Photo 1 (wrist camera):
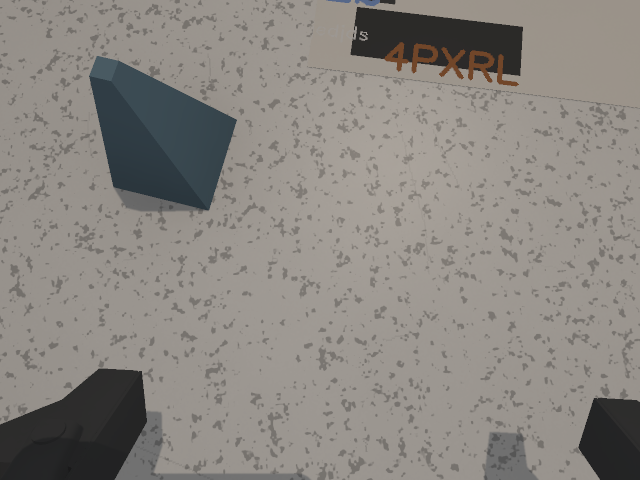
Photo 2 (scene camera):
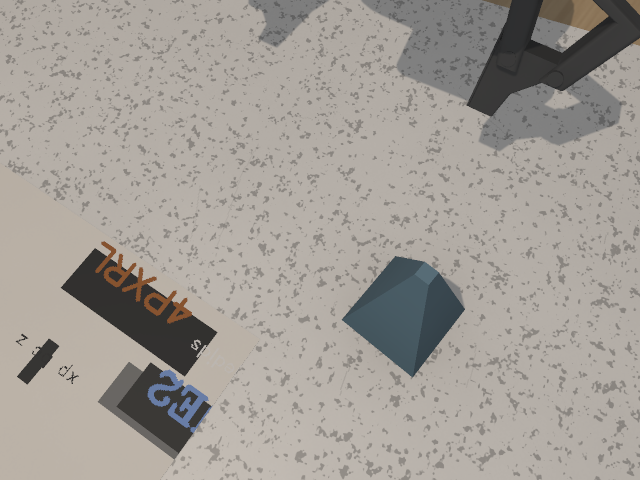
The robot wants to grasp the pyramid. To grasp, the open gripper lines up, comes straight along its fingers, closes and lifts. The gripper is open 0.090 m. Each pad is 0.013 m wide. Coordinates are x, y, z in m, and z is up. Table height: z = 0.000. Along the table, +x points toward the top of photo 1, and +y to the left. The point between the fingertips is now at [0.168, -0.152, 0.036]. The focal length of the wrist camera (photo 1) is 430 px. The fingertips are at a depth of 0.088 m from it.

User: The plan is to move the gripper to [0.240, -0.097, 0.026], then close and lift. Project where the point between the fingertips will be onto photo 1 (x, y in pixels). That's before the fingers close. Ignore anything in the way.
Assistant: [140, 107]

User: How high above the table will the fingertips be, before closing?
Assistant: 0.026 m

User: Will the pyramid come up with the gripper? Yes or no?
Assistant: Yes

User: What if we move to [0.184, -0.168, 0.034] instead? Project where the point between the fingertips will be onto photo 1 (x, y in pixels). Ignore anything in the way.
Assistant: [434, 331]

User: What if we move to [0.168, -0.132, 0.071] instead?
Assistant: [227, 465]

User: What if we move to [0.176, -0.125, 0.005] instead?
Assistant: [255, 356]
